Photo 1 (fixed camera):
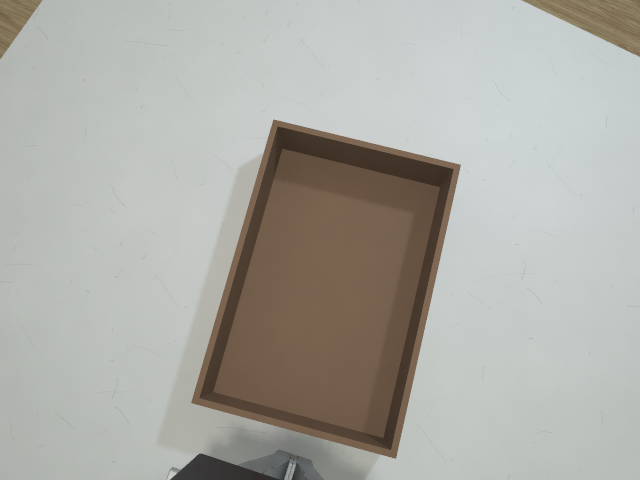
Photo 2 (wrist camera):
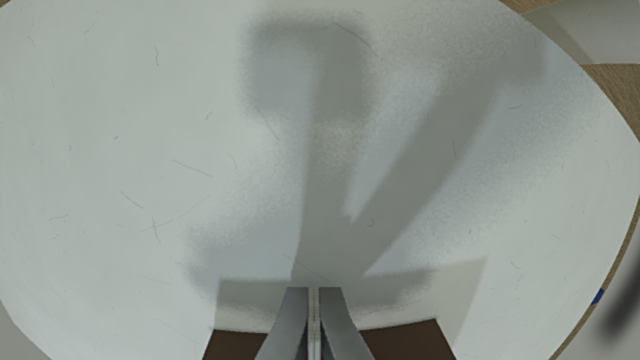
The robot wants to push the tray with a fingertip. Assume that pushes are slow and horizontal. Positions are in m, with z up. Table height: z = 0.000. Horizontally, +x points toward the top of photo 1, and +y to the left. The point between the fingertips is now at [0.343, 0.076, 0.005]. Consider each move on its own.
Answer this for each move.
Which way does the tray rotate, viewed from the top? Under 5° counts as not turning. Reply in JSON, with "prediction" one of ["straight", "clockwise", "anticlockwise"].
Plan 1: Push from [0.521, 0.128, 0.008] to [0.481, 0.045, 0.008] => {"prediction": "clockwise"}
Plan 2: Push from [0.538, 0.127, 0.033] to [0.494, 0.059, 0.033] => {"prediction": "clockwise"}
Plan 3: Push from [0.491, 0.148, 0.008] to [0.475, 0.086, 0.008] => {"prediction": "straight"}
